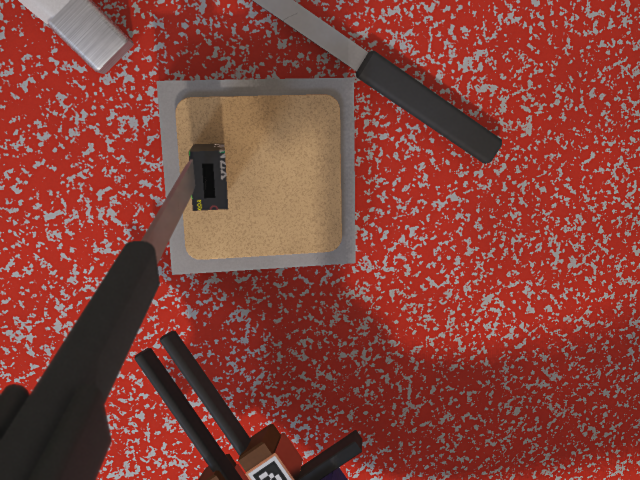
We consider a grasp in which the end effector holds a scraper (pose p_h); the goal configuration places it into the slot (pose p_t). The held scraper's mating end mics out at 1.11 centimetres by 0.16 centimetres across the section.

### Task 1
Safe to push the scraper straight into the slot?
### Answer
No. Tilt the scraper's rear end 8.9° right and 14.0° up in the image, pivoting on its leading end. Move the scraper 0.56 cm right and 0.43 cm down in the image. Then push it straight in.
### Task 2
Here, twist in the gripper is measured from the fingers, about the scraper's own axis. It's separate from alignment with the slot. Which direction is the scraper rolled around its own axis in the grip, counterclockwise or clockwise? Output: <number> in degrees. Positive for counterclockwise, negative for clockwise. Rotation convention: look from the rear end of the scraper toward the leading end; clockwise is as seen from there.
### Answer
0.0
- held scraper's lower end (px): (192, 172)
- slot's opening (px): (208, 180)
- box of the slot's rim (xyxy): [201, 163, 215, 198]
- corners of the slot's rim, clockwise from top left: (201, 163), (213, 163), (215, 197), (204, 198)
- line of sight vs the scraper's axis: 23.3°
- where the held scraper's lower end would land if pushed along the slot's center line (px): (193, 170)
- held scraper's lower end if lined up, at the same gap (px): (208, 183)
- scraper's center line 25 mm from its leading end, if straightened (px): (189, 180)
